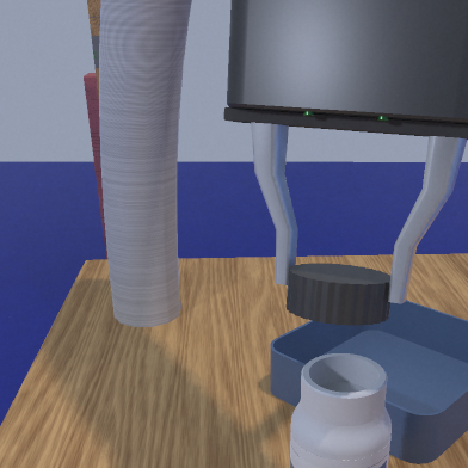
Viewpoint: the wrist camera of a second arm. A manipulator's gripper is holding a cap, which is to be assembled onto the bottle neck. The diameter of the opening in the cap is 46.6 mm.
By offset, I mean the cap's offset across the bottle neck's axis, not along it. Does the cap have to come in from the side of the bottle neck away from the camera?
No
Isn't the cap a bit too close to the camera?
Yes
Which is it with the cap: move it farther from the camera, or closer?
Move it farther from the camera, 2.1 mm.
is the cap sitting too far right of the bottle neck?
no
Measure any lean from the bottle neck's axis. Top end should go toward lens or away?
toward
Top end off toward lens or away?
away
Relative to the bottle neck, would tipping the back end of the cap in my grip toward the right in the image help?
No
